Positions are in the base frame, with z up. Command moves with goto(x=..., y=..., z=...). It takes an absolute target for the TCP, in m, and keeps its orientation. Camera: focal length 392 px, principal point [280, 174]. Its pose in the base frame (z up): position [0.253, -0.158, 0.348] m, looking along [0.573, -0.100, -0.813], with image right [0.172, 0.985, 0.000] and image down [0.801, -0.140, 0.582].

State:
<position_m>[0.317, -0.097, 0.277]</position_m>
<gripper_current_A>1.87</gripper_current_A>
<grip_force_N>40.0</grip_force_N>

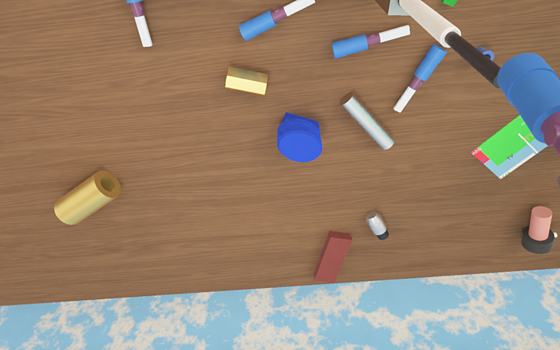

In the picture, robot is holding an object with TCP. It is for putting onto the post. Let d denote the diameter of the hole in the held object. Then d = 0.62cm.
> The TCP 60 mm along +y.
goto(x=0.317, y=-0.037, z=0.277)

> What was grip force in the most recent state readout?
40.0 N
